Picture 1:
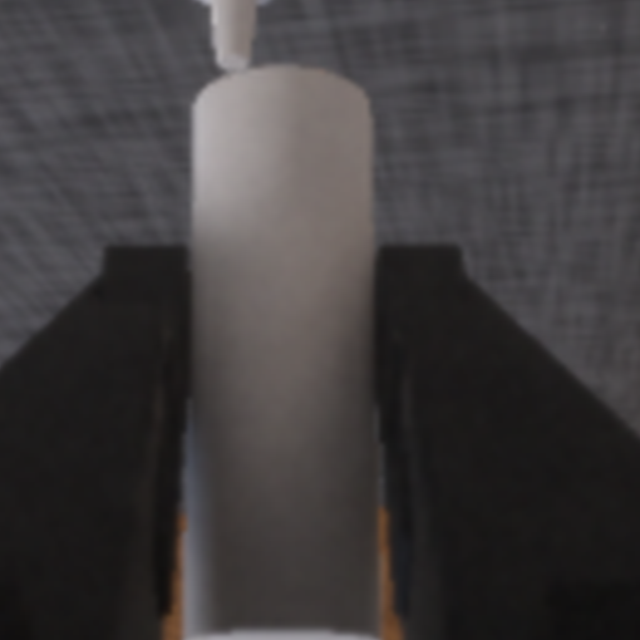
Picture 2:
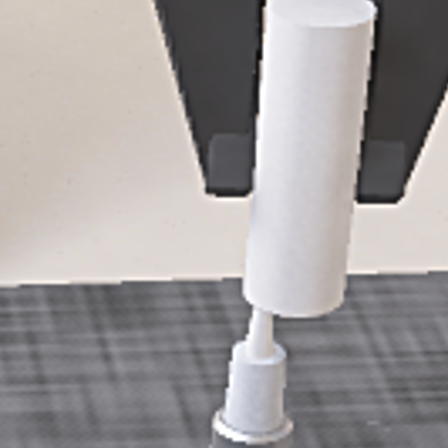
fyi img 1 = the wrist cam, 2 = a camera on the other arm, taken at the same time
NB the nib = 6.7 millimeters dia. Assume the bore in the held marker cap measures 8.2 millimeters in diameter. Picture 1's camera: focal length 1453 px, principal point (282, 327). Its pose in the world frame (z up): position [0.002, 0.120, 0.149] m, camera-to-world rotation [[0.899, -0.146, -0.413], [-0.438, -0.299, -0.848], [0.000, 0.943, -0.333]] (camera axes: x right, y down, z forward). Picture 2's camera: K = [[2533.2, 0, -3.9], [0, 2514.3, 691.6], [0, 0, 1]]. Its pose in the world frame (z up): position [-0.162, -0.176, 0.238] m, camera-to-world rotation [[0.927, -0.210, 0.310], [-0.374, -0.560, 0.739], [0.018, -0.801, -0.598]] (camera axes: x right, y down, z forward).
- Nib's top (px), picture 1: (233, 63)
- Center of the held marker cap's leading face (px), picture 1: (282, 106)
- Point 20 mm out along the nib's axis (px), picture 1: (229, 364)
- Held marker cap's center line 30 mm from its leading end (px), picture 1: (282, 578)
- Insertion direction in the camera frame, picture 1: [0.00, -0.94, 0.33]
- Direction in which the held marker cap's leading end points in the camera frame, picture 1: [0.00, -0.94, 0.33]
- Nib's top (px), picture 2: (263, 306)
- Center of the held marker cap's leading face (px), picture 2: (293, 295)
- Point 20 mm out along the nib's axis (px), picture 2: (278, 142)
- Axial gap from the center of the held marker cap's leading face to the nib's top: 2.3 mm
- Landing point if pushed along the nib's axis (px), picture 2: (291, 314)
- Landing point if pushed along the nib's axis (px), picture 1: (282, 74)

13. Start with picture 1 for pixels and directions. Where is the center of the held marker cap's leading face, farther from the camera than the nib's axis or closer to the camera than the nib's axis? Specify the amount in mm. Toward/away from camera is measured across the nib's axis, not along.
Farther, 1.3 mm

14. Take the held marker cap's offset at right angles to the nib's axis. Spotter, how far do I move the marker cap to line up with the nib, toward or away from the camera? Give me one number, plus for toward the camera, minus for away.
+1.3 mm

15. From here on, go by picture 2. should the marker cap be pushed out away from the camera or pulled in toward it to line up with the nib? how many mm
pushed out away from the camera, 1.2 mm

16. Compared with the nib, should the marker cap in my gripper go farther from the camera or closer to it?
It should go farther from the camera.
